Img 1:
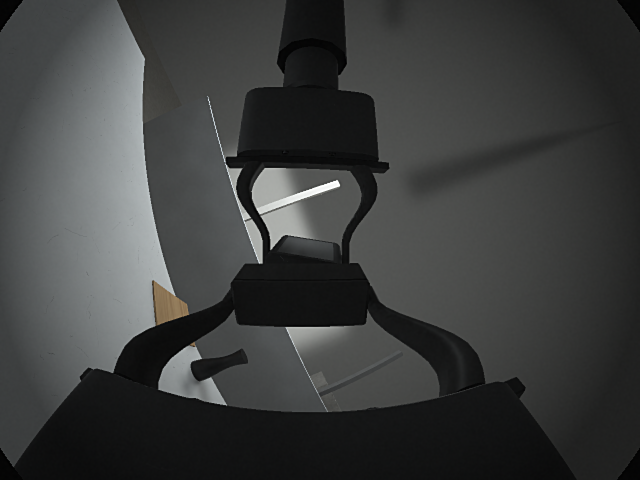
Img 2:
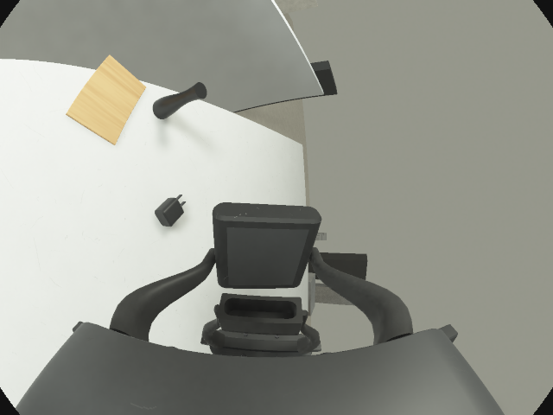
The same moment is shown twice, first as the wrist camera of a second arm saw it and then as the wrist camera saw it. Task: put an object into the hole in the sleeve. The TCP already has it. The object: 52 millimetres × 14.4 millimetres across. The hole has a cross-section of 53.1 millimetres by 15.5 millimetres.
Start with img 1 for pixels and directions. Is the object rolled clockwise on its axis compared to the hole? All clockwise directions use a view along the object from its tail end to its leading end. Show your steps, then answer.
Across its leading end, its midline runs from [265, 262] to [340, 274]
Matched to the hole, that would run from [265, 267] to [340, 269]
So it's rolled about 8° counterclockwise
Answer: no
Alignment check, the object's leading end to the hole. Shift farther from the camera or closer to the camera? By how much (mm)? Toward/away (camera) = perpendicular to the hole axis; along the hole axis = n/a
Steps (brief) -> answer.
Img 1: leading end at [302, 269], hole at [301, 284]
Img 2: leading end at [259, 280], hole at [260, 308]
Let g be the gap along the axis, d the offset away from img 1's camera, and s the offset to the right in img 1
s ≈ 0.0 mm
In img 1 it looks 9.8 mm out along the axis: 0.43 g - 0.9 d = 9.8
In img 2 it looks 17.6 mm out along the axis: 0.5 g + 0.87 d = 17.6
Solving: g = 29.6 mm, d = 3.2 mm
Answer: 3.2 mm closer
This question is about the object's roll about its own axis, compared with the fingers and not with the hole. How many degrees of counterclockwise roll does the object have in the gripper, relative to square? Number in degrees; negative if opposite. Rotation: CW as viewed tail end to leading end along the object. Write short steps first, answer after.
Across its leading end, its midline runs from [265, 262] to [340, 274]
Square in the fingers, that would run from [265, 266] to [340, 271]
So it's rolled about 6° counterclockwise
Answer: +6
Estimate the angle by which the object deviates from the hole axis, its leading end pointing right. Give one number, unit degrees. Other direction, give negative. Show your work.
Leading end at [302, 269]
50 mm back along its center line: [309, 247]
If it were straight, that would be at [304, 247]
The difference has a component of 5.4 px right
At about 1.18 px/mm, that's 5.4 / 1.18 = 4.6 mm
Its tail end leans asin(4.6 / 50) = 5° that way, so its leading end points left
Answer: -5
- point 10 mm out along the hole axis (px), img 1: [302, 276]
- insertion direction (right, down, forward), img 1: [0.04, 0.25, -0.97]
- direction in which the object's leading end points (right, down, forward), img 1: [-0.05, 0.25, -0.97]
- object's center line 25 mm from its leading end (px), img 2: [263, 253]
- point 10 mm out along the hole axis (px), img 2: [260, 301]
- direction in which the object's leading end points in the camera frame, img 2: [-0.13, 0.84, 0.52]
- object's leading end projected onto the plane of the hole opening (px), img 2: [260, 304]
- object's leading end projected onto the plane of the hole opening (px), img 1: [301, 289]
